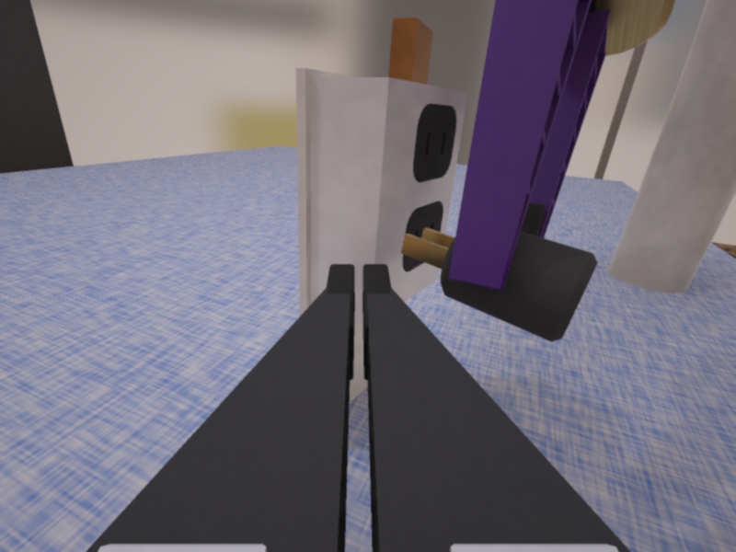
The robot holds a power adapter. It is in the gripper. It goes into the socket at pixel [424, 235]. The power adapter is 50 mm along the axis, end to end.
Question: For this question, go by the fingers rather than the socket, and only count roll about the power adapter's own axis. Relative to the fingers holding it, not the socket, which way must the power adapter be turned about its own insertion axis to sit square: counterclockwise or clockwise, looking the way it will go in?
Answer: Clockwise

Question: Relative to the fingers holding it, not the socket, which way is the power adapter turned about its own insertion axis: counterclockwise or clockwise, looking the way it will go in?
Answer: Counterclockwise

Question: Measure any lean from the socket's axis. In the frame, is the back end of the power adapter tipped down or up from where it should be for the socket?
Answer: down

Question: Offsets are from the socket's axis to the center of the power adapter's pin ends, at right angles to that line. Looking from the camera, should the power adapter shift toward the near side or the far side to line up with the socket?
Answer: Far side
